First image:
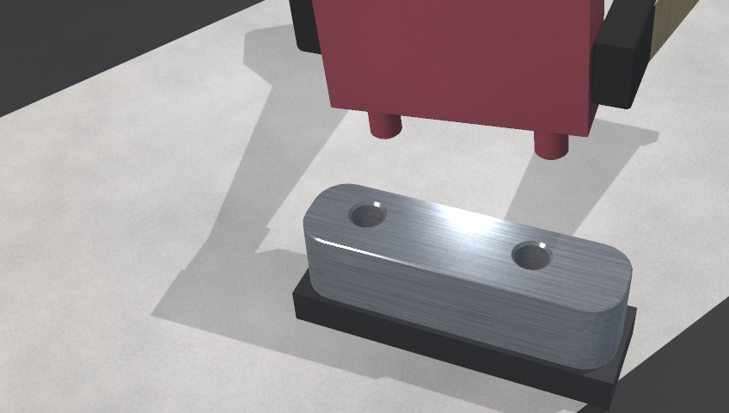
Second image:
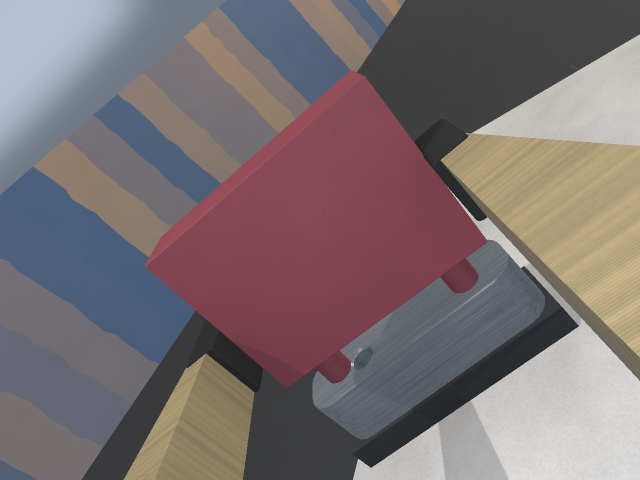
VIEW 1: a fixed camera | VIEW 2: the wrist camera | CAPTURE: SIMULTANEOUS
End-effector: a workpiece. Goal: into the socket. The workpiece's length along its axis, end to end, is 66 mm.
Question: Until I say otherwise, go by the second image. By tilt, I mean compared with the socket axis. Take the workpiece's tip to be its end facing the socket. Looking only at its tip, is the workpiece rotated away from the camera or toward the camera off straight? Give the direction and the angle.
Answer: Away from the camera, 1.5°
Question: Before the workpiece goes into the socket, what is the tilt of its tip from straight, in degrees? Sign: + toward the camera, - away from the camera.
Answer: -1.5°
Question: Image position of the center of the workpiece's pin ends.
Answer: [401, 328]
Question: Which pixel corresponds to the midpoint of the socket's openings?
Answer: [410, 320]
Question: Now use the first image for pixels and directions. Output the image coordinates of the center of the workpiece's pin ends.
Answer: [466, 140]
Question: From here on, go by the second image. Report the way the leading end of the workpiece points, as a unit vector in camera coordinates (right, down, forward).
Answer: [0.64, 0.68, 0.36]
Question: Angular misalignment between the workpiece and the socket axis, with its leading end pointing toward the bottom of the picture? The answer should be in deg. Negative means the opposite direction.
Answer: 4.0
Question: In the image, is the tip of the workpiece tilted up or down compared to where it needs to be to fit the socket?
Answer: down
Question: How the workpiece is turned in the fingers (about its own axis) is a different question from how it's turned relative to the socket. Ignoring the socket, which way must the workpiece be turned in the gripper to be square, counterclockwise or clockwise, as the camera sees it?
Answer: It must be turned clockwise in the gripper.
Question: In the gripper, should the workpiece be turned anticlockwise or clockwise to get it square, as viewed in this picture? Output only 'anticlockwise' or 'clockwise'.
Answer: clockwise
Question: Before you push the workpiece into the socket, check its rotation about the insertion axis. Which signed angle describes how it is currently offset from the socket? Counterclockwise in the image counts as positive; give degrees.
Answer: +2.8°
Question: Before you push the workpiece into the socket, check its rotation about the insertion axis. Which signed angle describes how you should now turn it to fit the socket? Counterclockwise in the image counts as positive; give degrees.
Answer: -2.8°
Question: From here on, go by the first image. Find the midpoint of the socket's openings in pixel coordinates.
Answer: [447, 234]
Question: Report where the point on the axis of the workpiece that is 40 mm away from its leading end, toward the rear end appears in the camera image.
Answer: [456, 11]
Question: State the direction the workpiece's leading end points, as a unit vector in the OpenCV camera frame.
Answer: [0.13, 0.76, 0.64]
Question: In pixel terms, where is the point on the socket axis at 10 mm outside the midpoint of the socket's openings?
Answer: [447, 206]
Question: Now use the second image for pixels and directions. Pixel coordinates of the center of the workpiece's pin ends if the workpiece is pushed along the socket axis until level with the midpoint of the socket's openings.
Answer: [431, 356]
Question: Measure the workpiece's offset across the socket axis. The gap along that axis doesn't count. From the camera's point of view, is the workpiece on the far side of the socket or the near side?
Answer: The near side
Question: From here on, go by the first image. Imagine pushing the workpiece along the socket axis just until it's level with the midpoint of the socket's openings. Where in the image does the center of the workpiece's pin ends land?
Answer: [466, 181]
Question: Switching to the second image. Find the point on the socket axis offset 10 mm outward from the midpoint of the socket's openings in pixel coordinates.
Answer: [392, 303]
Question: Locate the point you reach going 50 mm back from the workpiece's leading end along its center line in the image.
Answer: [291, 211]
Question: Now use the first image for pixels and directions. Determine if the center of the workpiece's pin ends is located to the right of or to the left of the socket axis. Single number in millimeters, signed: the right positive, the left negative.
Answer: 5.1
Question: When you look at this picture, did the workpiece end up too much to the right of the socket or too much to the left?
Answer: right
